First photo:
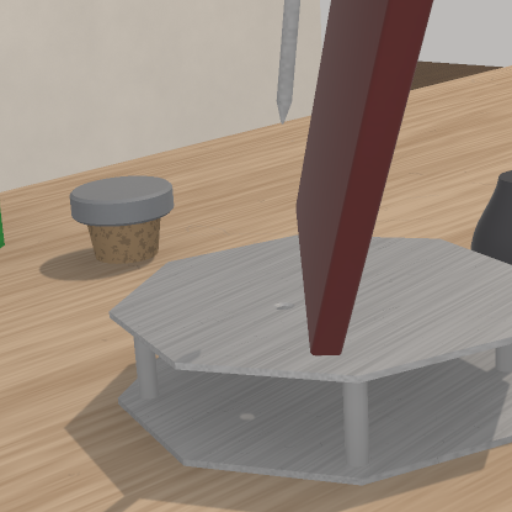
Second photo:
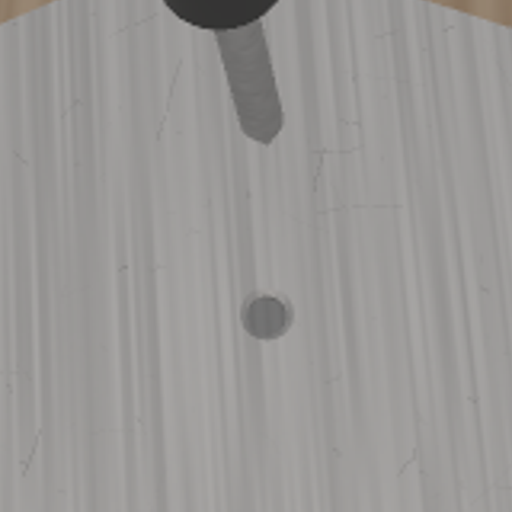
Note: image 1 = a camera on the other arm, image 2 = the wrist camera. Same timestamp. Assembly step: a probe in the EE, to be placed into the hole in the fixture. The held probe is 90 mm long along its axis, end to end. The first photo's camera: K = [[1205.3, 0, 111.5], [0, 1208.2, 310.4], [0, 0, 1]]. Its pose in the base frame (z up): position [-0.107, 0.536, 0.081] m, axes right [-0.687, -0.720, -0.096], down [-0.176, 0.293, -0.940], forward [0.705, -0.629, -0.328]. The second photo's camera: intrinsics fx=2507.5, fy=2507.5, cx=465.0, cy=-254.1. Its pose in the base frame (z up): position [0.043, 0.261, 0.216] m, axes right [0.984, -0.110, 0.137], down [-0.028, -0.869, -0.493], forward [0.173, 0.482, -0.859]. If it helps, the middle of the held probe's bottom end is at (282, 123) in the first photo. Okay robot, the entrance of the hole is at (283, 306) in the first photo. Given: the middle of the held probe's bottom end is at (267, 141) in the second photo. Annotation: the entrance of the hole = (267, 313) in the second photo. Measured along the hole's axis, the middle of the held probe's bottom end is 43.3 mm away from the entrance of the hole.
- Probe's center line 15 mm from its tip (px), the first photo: (287, 56)
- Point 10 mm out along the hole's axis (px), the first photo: (281, 265)
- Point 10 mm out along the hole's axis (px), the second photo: (274, 280)
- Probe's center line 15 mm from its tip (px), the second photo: (249, 73)
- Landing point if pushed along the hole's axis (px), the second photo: (235, 307)
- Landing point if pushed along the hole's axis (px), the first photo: (291, 309)
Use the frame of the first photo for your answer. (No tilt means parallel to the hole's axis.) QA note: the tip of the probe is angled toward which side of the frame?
Left
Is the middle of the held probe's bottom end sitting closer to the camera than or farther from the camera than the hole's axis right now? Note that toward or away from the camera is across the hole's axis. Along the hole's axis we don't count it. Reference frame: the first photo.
Closer
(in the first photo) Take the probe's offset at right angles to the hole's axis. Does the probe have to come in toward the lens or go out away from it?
out
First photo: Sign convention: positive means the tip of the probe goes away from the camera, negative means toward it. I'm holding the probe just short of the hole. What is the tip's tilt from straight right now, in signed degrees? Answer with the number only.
5.3
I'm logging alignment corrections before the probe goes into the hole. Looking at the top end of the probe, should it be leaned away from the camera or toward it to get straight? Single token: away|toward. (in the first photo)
away
